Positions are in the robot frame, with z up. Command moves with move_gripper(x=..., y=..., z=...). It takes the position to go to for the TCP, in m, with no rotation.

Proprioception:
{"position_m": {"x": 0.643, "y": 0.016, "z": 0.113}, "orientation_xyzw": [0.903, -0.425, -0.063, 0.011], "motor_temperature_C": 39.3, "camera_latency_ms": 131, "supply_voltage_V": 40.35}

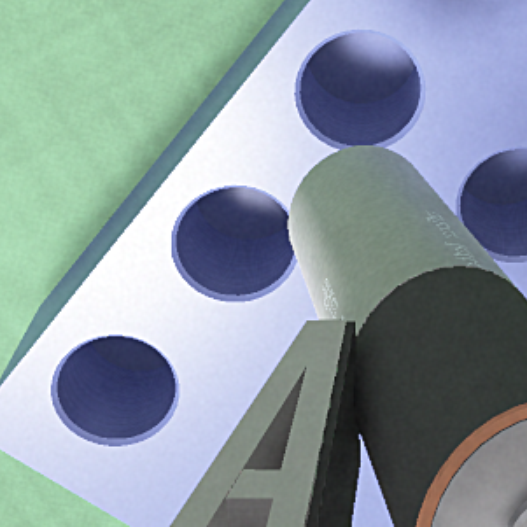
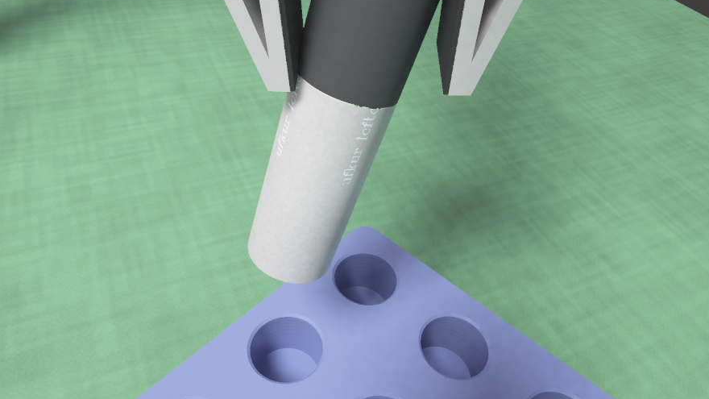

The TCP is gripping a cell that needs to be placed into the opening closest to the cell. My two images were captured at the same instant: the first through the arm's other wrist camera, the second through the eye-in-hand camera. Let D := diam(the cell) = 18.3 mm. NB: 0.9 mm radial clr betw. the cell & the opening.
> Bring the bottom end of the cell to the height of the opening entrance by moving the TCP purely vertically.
move_gripper(x=0.643, y=0.016, z=0.072)
